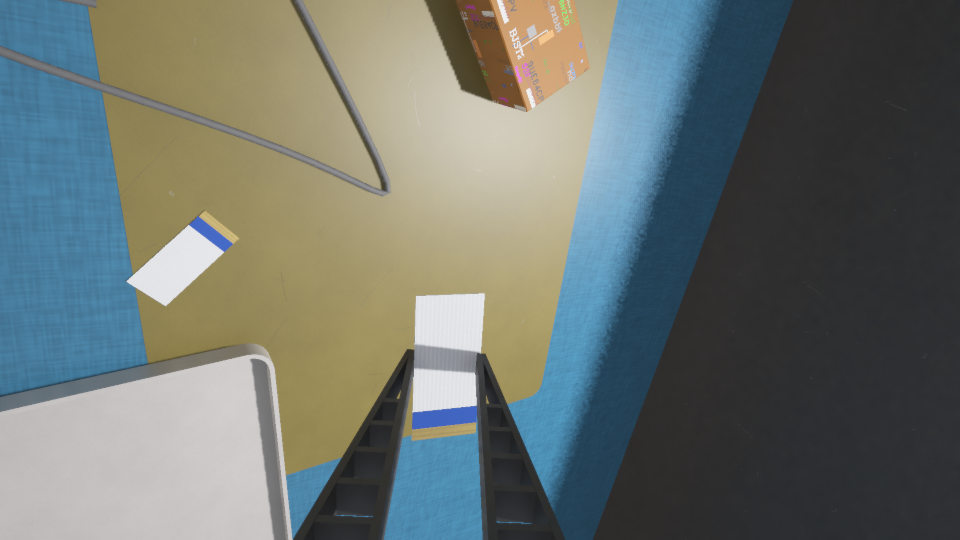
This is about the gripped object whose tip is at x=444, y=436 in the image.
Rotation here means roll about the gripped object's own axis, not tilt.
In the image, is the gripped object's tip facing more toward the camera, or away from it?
away

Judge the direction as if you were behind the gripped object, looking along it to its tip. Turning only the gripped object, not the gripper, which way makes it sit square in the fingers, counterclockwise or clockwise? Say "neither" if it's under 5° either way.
clockwise
